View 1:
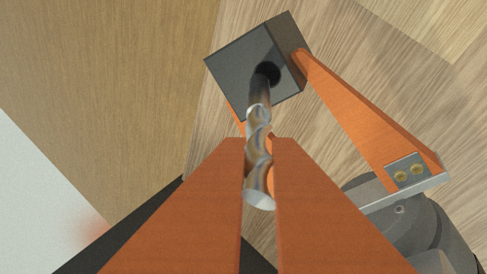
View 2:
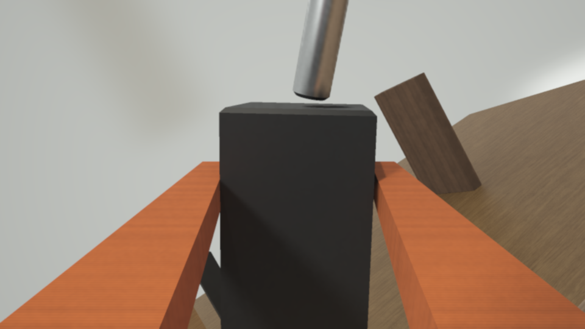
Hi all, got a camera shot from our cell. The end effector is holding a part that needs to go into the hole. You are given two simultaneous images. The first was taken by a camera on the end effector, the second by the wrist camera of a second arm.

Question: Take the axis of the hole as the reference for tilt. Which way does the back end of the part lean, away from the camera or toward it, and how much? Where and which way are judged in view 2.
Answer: Toward the camera, 7.9 degrees.
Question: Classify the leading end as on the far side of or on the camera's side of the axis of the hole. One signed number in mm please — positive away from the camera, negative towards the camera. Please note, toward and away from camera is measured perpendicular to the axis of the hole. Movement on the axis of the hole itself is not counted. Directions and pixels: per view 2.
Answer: -1.0
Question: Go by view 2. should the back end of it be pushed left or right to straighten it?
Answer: left
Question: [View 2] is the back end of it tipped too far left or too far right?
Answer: right
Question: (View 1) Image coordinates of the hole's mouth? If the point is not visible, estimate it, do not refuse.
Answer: x=267, y=74
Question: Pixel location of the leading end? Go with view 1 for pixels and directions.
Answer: x=259, y=83
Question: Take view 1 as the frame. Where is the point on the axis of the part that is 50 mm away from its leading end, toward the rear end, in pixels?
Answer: x=259, y=130
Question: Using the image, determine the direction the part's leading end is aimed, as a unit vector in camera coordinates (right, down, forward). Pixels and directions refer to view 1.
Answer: [0.03, -0.39, 0.92]
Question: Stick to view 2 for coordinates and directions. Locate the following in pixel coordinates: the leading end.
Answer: x=310, y=96
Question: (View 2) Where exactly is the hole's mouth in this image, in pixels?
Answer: x=328, y=106
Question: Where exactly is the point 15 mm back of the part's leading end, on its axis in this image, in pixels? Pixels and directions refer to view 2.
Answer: x=323, y=26
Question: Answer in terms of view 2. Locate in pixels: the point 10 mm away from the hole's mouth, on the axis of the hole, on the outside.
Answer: x=330, y=60
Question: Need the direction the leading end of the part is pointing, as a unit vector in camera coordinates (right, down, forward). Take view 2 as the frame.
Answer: [-0.18, 0.94, 0.30]
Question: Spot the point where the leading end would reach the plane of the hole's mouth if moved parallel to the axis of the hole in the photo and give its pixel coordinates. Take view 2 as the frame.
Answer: x=310, y=106
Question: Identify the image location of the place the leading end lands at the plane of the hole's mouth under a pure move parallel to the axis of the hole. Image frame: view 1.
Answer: x=260, y=81
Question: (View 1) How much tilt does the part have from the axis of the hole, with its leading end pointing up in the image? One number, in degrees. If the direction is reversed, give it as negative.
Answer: 1.4
